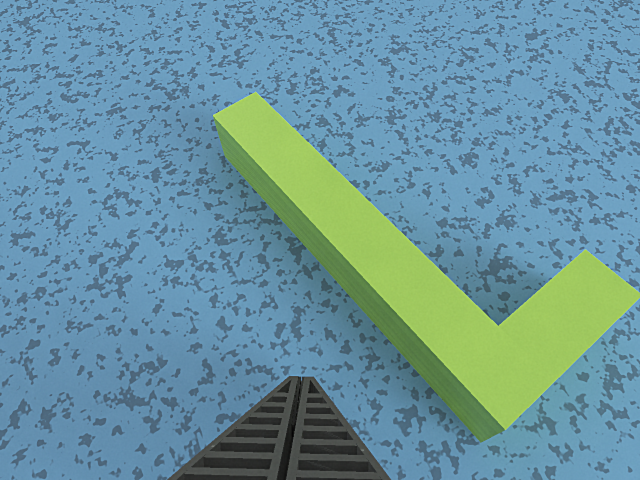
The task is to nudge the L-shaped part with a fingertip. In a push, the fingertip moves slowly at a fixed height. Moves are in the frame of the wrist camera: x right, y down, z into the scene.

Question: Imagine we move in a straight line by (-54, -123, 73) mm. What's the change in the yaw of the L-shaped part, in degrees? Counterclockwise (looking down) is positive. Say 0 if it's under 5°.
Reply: 0
